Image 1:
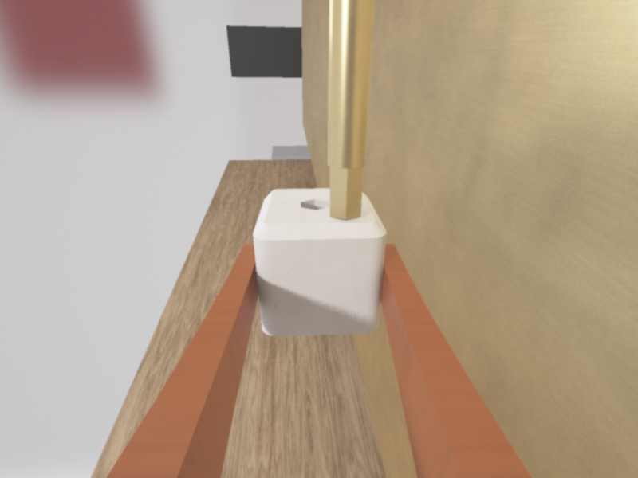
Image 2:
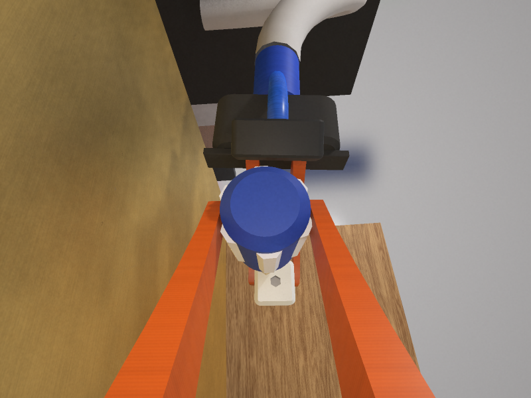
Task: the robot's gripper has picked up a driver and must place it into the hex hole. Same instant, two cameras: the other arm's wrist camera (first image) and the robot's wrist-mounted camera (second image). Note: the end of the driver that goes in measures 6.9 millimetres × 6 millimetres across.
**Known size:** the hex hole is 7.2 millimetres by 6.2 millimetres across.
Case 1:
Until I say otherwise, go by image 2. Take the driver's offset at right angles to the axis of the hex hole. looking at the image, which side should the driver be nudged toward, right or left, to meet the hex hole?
right
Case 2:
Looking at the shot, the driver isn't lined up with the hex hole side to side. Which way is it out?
Left
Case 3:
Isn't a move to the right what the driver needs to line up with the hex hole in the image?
Yes
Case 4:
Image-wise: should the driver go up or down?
Down
